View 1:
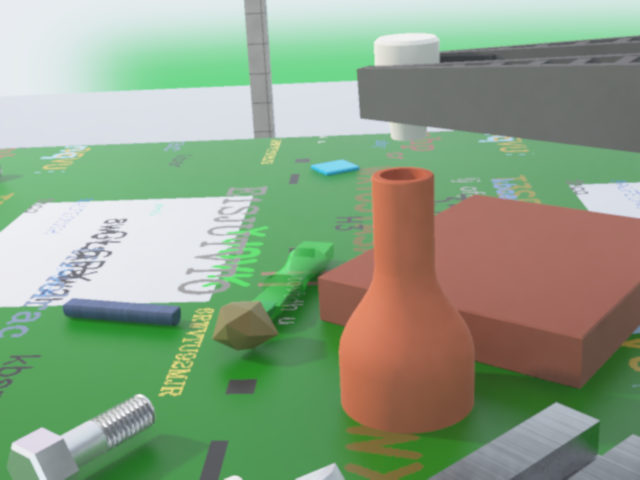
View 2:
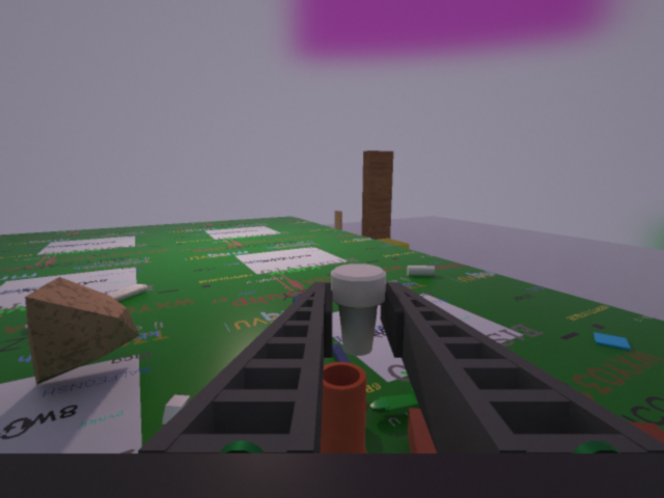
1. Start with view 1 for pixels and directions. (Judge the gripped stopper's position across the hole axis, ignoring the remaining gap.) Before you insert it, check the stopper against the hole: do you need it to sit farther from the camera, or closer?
Closer

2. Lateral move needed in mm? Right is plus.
-1.8 mm

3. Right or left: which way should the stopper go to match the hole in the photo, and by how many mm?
Left, 1.8 mm

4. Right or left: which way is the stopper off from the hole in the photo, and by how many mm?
Right, 1.8 mm
